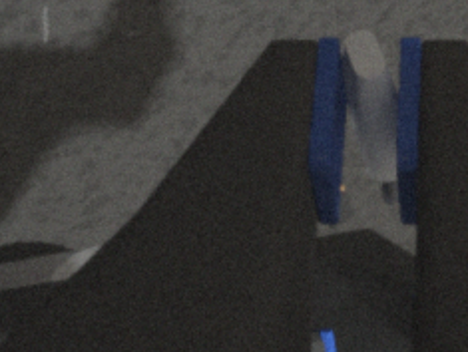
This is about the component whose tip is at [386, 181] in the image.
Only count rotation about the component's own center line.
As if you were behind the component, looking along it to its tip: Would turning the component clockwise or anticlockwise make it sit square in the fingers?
clockwise

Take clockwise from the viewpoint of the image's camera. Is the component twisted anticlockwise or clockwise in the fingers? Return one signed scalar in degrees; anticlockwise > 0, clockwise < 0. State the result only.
19.0
